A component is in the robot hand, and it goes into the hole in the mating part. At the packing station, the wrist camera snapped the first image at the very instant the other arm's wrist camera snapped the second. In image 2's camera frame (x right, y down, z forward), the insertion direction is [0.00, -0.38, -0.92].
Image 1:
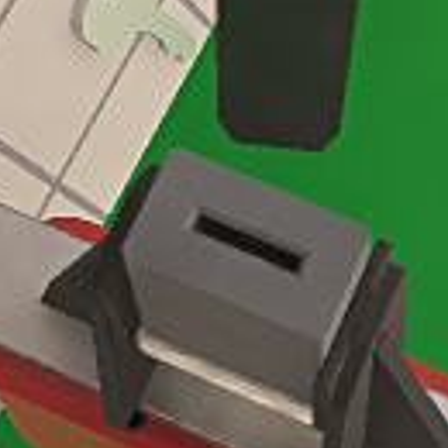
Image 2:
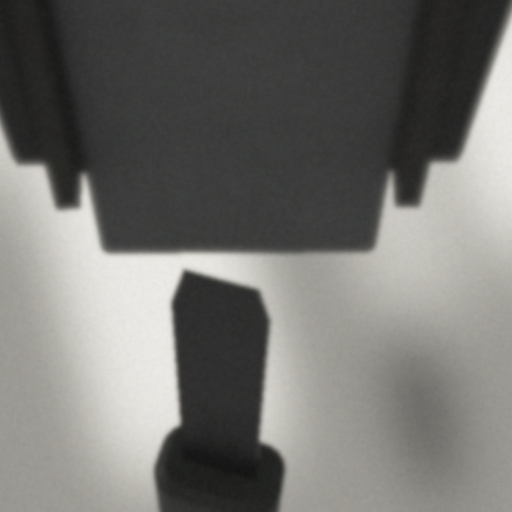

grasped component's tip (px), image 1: [277, 144]
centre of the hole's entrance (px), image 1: [246, 241]
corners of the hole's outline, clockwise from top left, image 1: [198, 210], [303, 255], [295, 272], [190, 227]
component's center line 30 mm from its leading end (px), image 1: [284, 41]
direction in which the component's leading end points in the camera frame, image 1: [-0.07, 0.42, 0.91]
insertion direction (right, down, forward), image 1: [-0.04, 0.41, 0.91]
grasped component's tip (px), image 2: [220, 280]
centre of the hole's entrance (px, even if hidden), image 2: [237, 188]
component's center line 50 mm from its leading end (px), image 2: [219, 434]
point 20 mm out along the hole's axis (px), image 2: [238, 289]
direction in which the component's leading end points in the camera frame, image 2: [0.02, -0.36, -0.93]
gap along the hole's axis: 26 mm
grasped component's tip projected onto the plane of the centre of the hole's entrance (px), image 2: [215, 148]
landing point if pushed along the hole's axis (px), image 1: [279, 213]
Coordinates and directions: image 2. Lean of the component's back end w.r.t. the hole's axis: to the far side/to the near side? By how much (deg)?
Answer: far side, 1.3 degrees
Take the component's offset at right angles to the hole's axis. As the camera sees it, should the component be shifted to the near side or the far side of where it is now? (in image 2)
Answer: the near side
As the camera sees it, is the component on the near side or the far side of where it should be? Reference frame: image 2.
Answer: the far side
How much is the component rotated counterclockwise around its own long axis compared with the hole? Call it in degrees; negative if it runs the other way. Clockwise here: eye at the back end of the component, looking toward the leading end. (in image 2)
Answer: 17.5
